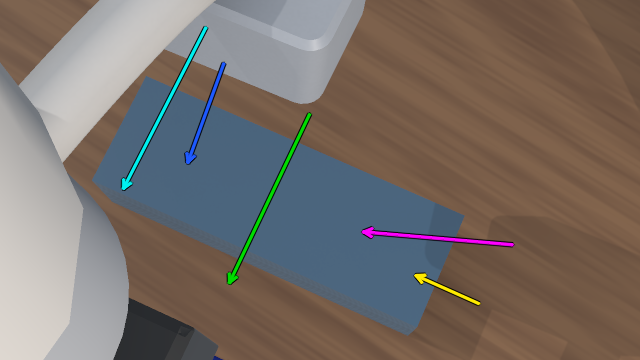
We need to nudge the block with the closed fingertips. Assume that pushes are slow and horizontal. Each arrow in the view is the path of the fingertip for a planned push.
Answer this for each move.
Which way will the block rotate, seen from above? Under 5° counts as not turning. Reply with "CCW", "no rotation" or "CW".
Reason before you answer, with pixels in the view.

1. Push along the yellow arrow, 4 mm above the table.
Center of mass: [279, 208]
Path: [478, 303] to [416, 275]
The line of the push goes through the center of mass.
That leaves almost no lever to turn it.
Answer: no rotation
